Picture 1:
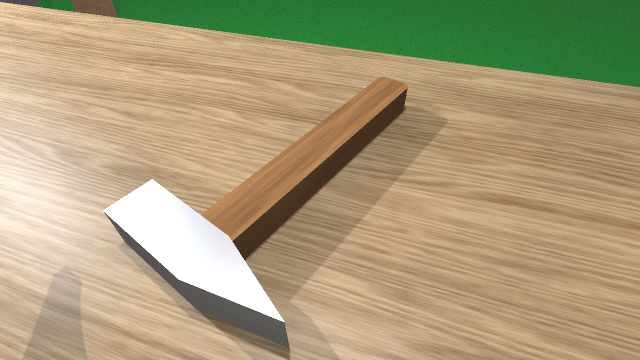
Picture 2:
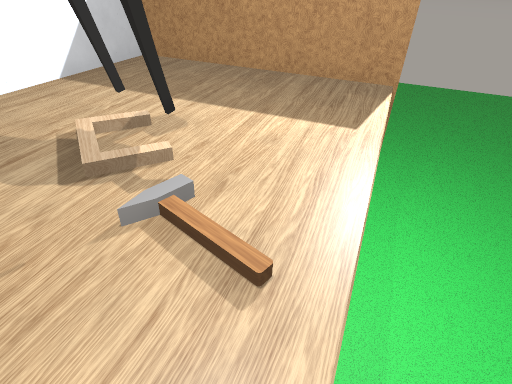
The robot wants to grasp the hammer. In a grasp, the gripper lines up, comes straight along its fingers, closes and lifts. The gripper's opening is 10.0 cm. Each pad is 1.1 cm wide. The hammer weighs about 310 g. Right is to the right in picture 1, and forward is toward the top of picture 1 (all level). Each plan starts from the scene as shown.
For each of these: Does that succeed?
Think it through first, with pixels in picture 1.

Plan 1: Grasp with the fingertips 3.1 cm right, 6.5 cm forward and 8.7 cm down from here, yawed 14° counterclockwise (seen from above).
Open fingertips: (20, 287) and (189, 135)
Their height above the table: 1.0 cm
Way in: clear.
Between the pads: nothing. They close 0.3 cm to the side of it.
Answer: No

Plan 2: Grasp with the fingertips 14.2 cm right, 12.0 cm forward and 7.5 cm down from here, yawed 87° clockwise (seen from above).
Open fingertips: (282, 79) and (440, 137)
Their height above the table: 2.3 cm
Way in: clear.
Between the pads: nothing. They close 0.5 cm short of it.
Answer: No
